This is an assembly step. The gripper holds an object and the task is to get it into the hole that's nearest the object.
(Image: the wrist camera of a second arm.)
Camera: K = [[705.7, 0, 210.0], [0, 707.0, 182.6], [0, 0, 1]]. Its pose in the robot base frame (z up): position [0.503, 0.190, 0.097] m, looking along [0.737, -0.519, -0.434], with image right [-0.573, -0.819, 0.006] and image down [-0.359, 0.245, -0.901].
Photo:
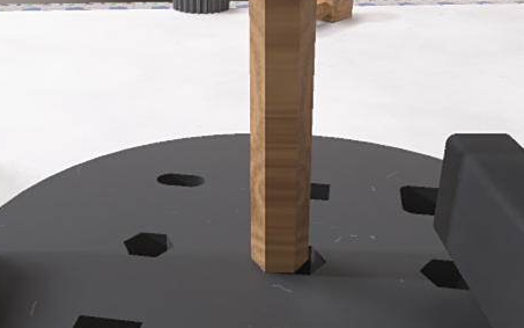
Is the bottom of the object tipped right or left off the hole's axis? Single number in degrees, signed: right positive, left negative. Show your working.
Bottom at (279, 259)
30 mm back along its center line: (281, 114)
If it were straight, that would be at (287, 112)
The difference has a component of 6.3 px left
At about 5.77 px/mm, that's 6.3 / 5.77 = 1.1 mm
Its upper end leans asin(1.1 / 30) = 2° that way, so its bottom points right
Final answer: 2
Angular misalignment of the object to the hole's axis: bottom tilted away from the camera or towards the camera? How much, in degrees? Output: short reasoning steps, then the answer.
If it were straight, the object would be seen about 58° from end-on
It's seen about 56° from end-on
Its upper end leans 58 - 56 = 2° towards the camera, so its bottom points away from the camera
Final answer: Away, 2°
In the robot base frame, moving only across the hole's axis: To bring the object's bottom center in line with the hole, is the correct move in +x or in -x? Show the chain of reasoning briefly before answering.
Move right ≈ 2.8 mm, along [-0.67, -0.74, 0.00]
Move away from the camera ≈ 1.3 mm, along [0.74, -0.67, 0.00]
x: 2.8 × -0.67 + 1.3 × 0.74 = -0.9 mm
Final answer: -x
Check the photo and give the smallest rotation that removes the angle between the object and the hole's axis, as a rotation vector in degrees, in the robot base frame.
[3, 0, 0]
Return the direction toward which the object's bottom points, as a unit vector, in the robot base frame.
[0.00, -0.05, -1.00]
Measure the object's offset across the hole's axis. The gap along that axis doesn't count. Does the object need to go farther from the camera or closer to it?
Farther from the camera, by 1.3 mm.
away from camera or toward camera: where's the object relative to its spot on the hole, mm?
toward camera, 1.3 mm
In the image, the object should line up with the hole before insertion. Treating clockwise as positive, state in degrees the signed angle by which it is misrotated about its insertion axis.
-5°
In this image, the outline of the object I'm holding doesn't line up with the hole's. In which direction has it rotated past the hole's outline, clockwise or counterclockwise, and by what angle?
Counterclockwise, 5°.
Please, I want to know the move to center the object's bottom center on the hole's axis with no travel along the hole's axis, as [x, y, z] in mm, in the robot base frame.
[-1.0, -3.0, 0.0]
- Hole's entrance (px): (294, 258)
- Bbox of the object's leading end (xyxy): [253, 245, 306, 273]
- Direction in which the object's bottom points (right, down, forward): [0.04, 0.89, 0.46]
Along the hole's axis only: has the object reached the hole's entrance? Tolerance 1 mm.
Yes
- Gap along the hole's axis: 0.4 mm
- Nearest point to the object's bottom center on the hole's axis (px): (294, 256)
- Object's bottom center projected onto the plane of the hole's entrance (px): (279, 261)
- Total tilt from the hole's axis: 3°
